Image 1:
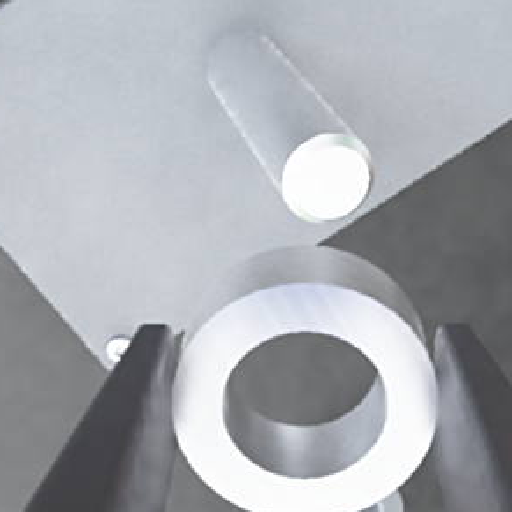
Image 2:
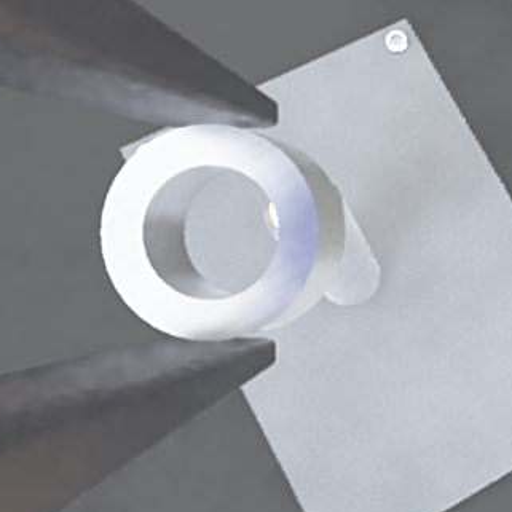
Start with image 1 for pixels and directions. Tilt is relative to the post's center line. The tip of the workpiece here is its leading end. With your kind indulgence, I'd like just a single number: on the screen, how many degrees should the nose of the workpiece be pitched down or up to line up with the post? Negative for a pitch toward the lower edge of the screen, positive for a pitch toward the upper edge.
+7°
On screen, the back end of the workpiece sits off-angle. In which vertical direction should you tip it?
Down
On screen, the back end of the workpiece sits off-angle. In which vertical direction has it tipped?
Up
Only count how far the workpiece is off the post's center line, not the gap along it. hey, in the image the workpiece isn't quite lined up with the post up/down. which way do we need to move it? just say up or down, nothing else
up
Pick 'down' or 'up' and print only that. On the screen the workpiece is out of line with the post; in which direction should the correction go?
up
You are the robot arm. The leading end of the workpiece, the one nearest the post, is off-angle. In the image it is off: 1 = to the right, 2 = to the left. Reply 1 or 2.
1
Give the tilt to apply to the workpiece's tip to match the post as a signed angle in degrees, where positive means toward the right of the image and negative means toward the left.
-15°
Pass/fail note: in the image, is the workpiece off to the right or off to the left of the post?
Off to the left
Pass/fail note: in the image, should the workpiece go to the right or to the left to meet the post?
To the right
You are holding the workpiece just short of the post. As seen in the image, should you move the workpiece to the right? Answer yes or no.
Yes
